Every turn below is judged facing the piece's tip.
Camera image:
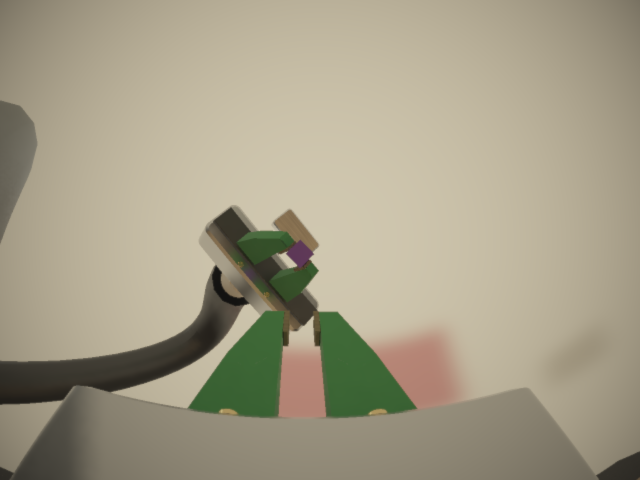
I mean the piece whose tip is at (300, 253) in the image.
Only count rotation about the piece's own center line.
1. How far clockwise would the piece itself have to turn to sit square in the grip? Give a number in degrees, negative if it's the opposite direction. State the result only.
+5
